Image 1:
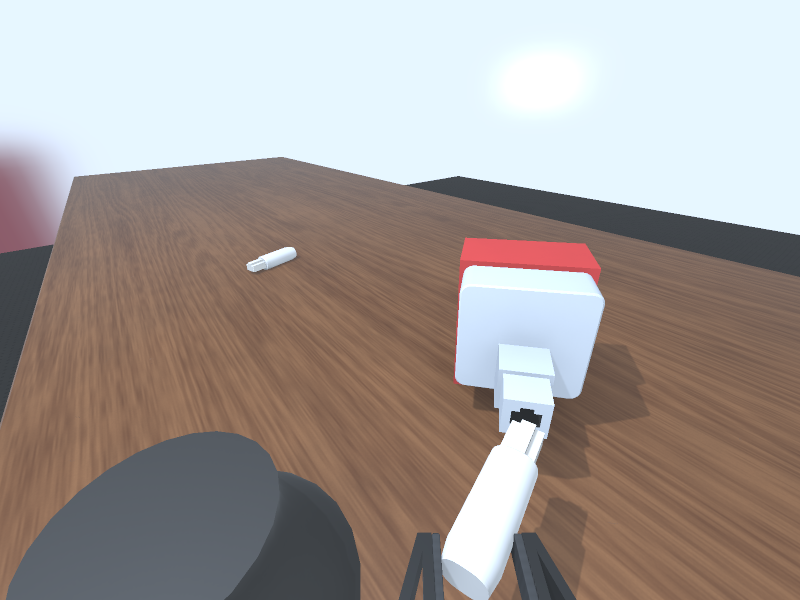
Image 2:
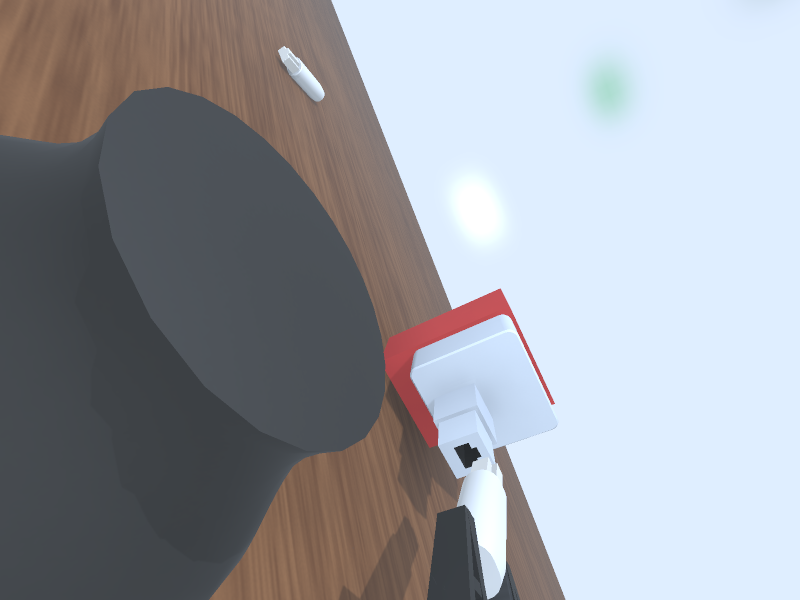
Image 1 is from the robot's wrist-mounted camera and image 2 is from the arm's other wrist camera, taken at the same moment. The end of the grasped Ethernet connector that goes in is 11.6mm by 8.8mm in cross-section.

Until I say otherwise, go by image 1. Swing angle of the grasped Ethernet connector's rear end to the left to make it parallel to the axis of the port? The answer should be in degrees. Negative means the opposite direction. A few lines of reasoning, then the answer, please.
Tip at (527, 432)
50 mm back along its center line: (471, 561)
If it were straight, that would be at (542, 590)
The difference has a component of 69.8 px to the left
At about 4.08 px/mm, that's 69.8 / 4.08 = 17.1 mm
Its rear end leans asin(17.1 / 50) = 20° that way, so its tip points to the right
Answer: -20

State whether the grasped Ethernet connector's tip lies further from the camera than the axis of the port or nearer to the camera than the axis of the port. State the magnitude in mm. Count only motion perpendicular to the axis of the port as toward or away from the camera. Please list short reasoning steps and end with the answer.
Image 1: tip at (527, 432), port at (525, 419)
Image 2: tip at (486, 473), port at (466, 455)
Let g be the gap along the axis, d the offset away from image 1's camera, and s the offset to the right in image 1
s ≈ 0.2 mm
In image 1 it looks 4.5 mm out along the axis: 0.71 g + 0.71 d = 4.5
In image 2 it looks 7.3 mm across the axis (right is positive): -0.84 d + 0.54 s = 7.3
Solving: g = 14.9 mm, d = -8.6 mm
Answer: 8.6 mm nearer

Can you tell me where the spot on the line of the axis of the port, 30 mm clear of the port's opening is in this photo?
(531, 485)

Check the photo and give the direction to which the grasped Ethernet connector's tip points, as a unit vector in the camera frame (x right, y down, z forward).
[0.54, -0.41, 0.73]

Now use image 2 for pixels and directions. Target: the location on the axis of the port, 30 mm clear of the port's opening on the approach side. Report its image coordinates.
(470, 514)

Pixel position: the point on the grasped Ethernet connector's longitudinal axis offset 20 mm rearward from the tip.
(483, 499)

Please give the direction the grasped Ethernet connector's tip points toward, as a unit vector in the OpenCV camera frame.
[0.28, 0.02, 0.96]

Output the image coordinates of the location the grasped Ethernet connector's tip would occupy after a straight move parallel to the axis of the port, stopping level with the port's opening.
(483, 447)

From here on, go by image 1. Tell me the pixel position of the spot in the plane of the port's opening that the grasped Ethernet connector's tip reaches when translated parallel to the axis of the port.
(524, 403)

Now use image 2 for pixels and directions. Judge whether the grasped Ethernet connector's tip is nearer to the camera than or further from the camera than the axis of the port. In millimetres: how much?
4.2 mm nearer

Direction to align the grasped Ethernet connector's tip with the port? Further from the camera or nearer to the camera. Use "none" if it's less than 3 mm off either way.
further
